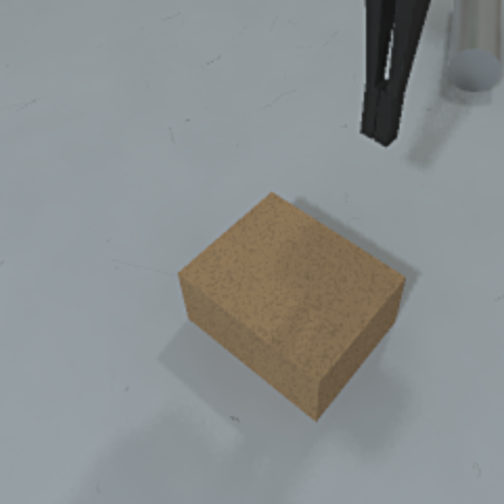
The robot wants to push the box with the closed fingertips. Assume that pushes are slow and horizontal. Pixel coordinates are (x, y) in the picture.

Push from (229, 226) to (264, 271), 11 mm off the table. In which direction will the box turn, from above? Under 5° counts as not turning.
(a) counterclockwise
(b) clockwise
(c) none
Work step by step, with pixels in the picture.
In the picture, it goes mostly down.
The center of mass is at (292, 298). Projected to the push's height, it's at (292, 307).
The push's line passes through the center of mass.
Pushing down, through the center of mass, slides it with almost no turn.
Answer: c
